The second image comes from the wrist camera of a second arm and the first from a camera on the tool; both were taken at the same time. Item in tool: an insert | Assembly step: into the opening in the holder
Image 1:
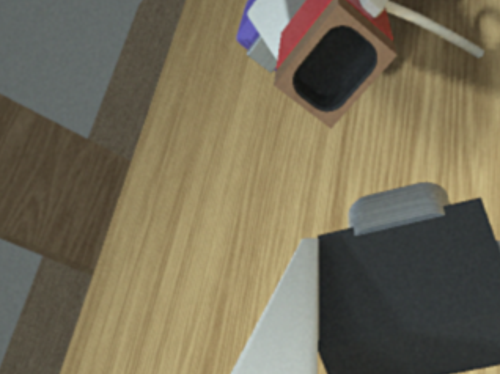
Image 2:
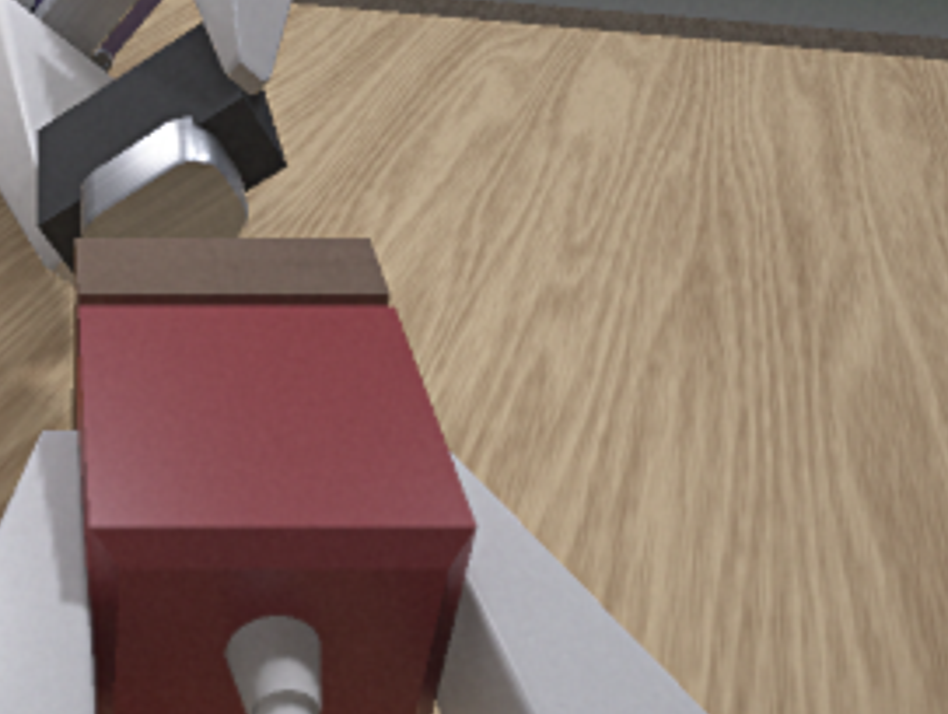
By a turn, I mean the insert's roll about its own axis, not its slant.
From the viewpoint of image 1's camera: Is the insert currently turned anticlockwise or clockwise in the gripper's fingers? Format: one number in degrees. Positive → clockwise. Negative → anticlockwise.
-16.7

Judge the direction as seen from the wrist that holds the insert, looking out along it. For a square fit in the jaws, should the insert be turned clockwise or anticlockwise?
Clockwise

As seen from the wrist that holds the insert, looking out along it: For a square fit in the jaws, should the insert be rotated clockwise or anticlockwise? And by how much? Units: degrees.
Clockwise, 16.7°

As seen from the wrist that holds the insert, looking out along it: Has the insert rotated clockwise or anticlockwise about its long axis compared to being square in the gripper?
Anticlockwise
